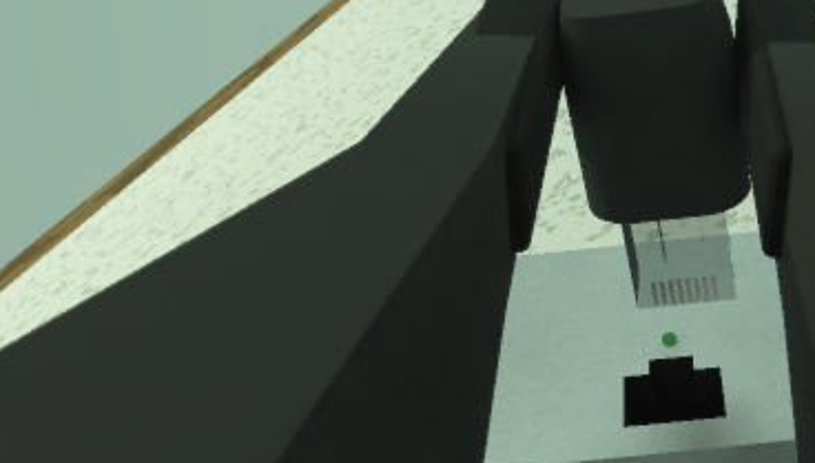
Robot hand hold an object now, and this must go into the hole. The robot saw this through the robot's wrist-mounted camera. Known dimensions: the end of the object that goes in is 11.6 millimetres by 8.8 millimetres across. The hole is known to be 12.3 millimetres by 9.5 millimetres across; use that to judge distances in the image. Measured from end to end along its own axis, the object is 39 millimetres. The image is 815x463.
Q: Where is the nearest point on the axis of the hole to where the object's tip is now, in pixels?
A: (662, 313)

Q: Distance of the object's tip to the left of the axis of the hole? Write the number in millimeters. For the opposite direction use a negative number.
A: -3.2

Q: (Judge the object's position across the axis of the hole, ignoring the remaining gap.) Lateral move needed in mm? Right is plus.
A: -3.2 mm

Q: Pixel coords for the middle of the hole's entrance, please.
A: (673, 396)

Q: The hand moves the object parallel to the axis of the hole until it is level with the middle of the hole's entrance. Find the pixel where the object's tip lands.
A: (695, 366)

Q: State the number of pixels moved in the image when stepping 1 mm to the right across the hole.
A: 8.2

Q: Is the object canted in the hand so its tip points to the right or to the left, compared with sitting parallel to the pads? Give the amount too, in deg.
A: 9° right

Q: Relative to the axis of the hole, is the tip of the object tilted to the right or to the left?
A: Right

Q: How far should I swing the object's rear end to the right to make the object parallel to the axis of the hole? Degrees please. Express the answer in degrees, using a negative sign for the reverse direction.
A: 2

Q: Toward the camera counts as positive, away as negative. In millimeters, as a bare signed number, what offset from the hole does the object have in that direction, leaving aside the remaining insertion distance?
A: -4.0

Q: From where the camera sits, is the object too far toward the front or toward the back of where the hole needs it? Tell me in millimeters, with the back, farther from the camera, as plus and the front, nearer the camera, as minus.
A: +4.0 mm

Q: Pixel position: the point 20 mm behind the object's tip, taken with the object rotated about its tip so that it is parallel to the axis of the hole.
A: (670, 145)

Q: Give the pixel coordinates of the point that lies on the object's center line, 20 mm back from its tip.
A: (663, 146)

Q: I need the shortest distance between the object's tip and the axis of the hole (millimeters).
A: 5.2
